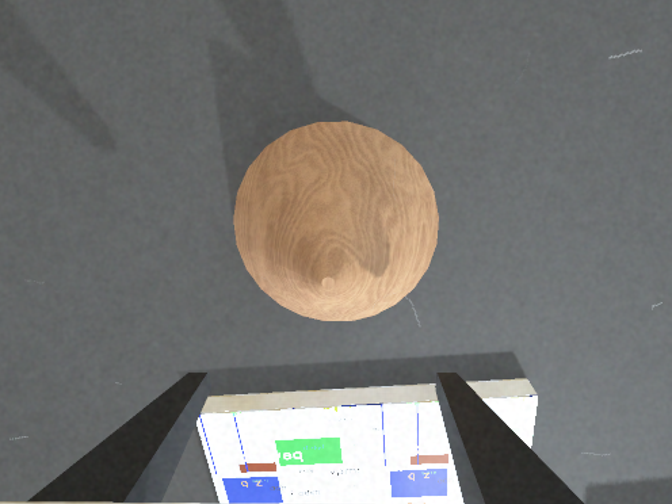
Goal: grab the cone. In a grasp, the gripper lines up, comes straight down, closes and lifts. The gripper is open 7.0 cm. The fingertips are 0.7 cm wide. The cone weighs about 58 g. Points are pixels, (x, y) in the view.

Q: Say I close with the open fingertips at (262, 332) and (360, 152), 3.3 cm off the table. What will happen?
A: It slips out of the fingers as they lift.
